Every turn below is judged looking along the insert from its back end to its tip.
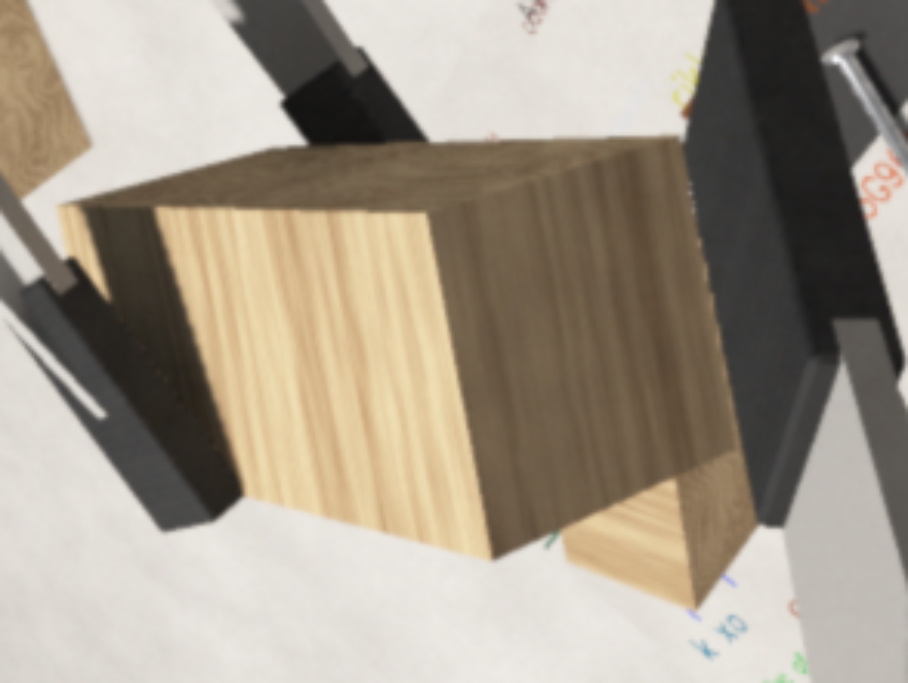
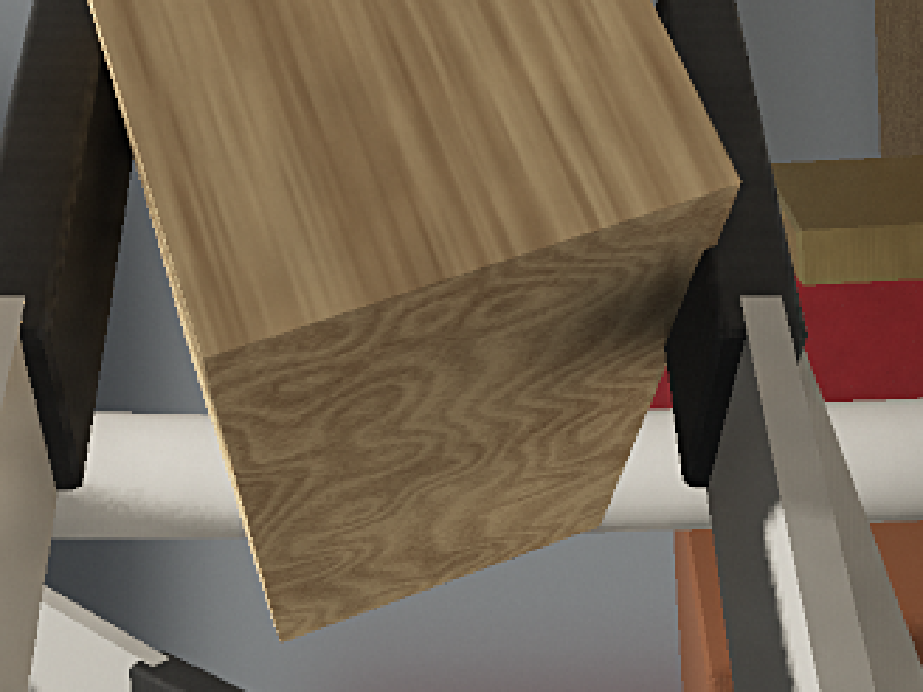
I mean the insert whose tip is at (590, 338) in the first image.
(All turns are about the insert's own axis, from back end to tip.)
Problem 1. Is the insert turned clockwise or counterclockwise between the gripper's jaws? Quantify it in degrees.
19° counterclockwise
